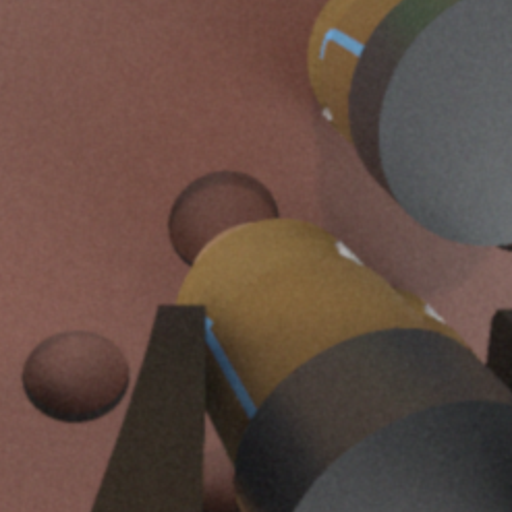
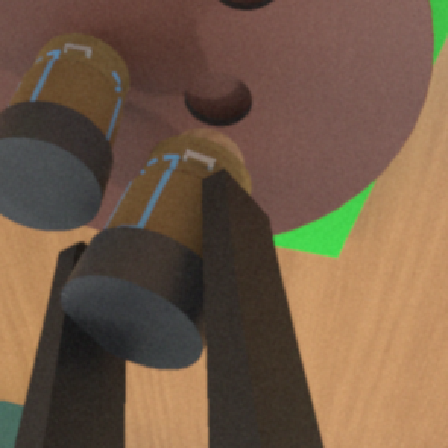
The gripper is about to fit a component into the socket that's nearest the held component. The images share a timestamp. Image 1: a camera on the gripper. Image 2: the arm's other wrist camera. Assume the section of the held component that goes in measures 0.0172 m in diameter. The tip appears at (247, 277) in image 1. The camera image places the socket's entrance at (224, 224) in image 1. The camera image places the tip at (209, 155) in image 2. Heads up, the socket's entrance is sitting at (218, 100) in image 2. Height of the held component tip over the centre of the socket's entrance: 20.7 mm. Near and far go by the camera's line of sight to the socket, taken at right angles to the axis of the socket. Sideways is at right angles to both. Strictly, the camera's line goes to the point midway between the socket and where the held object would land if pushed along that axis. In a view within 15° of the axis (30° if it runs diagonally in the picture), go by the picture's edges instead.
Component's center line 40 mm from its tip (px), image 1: (382, 469)
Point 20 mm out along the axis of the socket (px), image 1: (246, 275)
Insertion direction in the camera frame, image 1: [-0.14, -0.41, 0.90]
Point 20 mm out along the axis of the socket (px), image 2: (209, 153)
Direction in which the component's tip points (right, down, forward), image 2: [0.35, -0.68, 0.65]
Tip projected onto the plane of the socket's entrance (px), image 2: (218, 100)
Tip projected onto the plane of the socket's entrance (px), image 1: (224, 224)
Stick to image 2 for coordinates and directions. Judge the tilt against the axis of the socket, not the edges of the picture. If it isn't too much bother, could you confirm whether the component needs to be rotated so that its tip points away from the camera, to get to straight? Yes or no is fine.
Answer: Yes
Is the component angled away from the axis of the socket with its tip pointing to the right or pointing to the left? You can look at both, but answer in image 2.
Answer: Right
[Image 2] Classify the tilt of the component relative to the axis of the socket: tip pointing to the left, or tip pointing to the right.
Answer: Right
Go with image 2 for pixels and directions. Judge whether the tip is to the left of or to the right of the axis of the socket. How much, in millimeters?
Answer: 0 mm
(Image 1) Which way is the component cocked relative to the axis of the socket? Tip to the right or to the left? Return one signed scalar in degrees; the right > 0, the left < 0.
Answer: -6.6
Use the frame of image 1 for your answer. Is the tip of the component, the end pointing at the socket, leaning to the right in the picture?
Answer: No
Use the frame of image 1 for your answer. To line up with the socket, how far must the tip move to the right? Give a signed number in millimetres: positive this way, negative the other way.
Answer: 0
